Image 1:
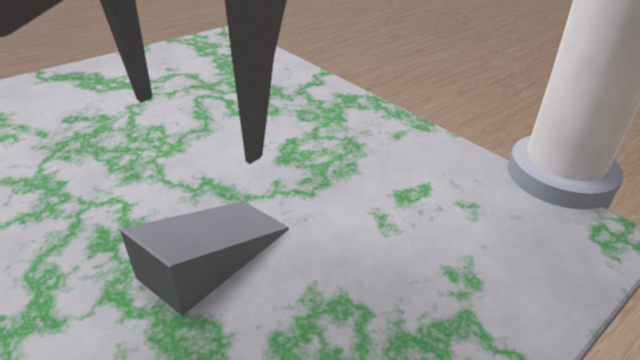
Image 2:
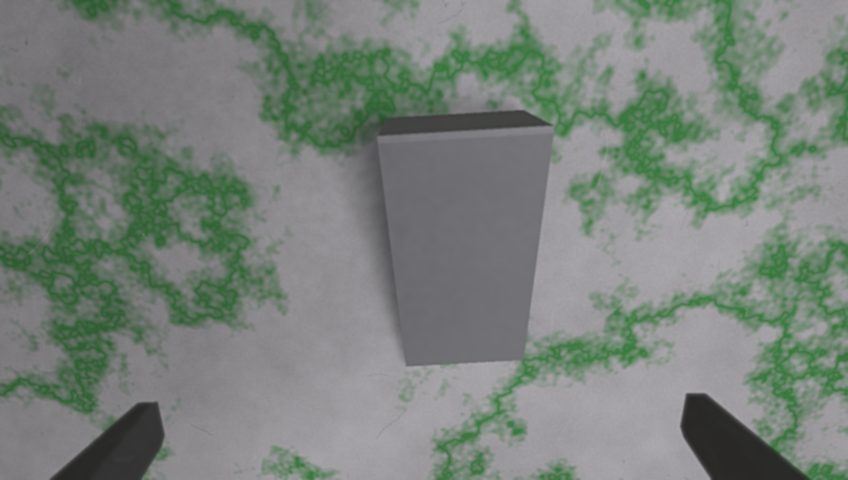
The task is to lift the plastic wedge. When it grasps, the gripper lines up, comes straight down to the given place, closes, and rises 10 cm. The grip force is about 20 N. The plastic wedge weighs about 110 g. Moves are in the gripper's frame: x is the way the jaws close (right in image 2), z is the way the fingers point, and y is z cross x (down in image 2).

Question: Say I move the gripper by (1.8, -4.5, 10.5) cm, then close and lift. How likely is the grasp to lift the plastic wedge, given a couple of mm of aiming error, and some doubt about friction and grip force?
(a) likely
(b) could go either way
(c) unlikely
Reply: b

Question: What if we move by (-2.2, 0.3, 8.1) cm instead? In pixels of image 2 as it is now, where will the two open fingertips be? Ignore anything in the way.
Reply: (211, 262) and (496, 258)

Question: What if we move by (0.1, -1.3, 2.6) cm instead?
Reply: (211, 289) and (637, 283)
